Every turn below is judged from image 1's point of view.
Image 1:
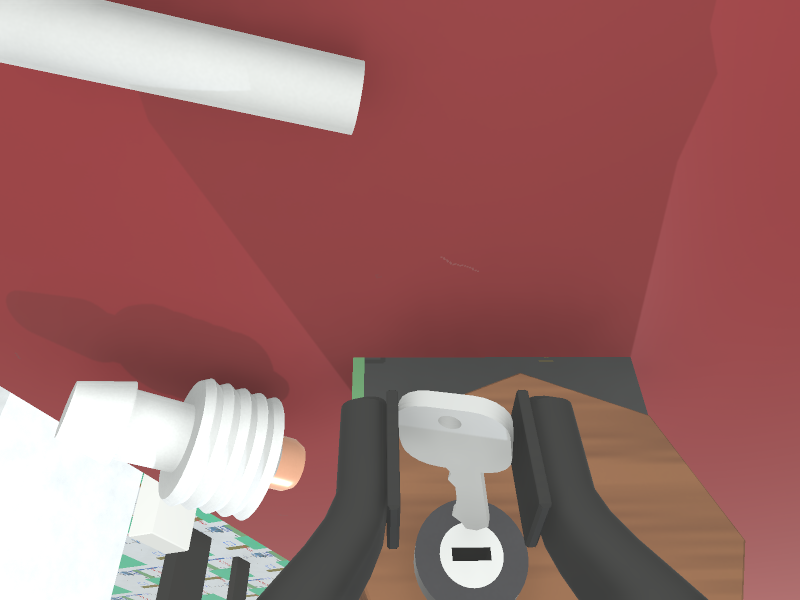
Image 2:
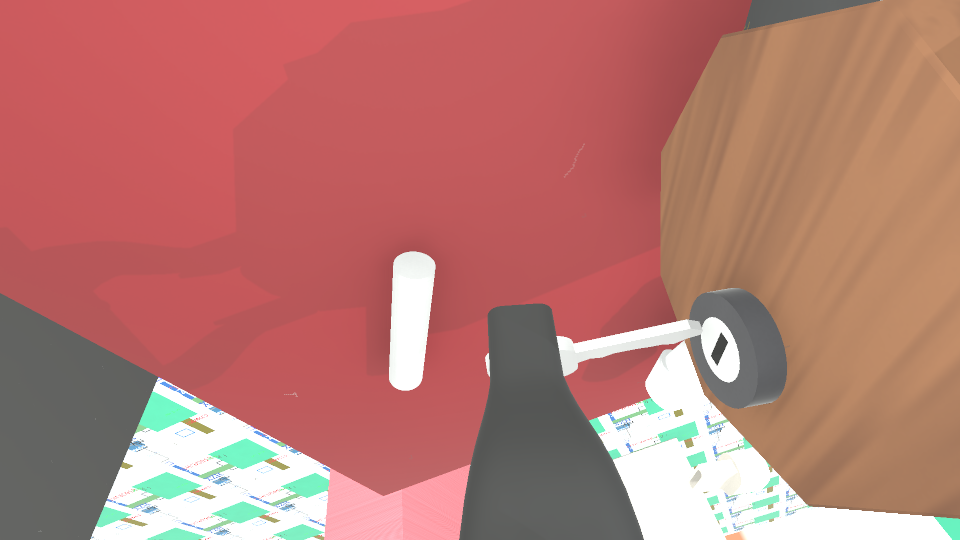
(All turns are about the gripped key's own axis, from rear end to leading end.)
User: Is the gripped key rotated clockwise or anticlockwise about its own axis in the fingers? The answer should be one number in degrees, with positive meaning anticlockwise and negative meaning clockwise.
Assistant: -15
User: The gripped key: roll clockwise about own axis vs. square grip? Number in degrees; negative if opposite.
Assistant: 15
